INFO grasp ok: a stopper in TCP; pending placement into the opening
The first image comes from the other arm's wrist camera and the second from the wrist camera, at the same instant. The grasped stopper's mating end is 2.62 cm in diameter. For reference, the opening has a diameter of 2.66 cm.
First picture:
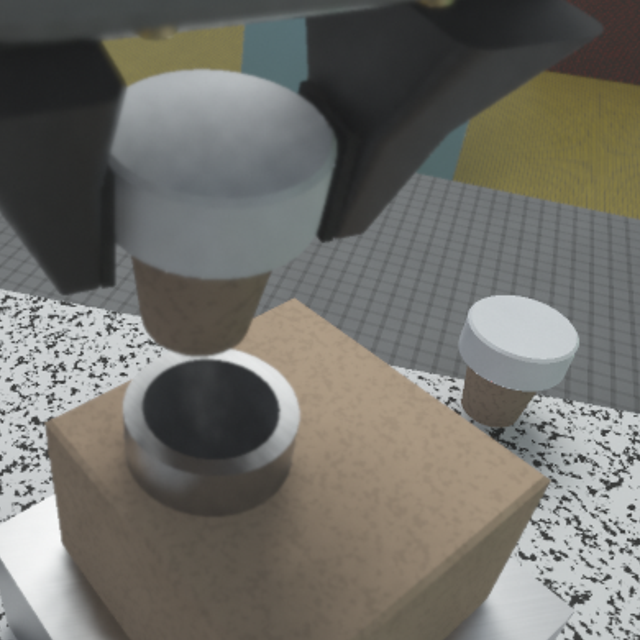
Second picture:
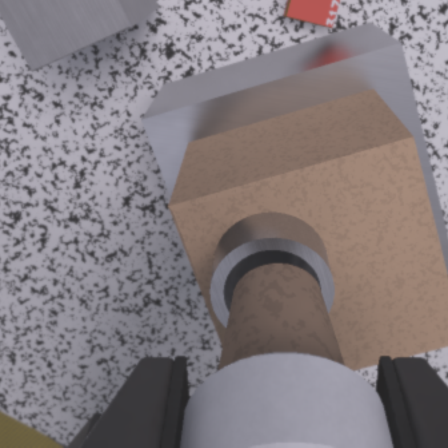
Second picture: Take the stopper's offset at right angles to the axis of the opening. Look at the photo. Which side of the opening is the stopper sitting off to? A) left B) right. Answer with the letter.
B
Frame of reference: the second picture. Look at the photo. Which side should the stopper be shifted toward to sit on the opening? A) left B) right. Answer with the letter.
A
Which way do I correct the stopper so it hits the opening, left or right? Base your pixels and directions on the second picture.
left
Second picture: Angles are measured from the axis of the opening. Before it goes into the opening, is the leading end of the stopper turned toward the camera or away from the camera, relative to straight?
toward
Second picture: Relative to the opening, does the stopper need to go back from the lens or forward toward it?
Back from the lens, 10.6 mm.
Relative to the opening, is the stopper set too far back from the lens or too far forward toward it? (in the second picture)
Too far forward toward the lens, 10.6 mm.
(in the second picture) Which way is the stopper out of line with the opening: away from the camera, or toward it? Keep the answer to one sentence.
It is out of line toward the camera.
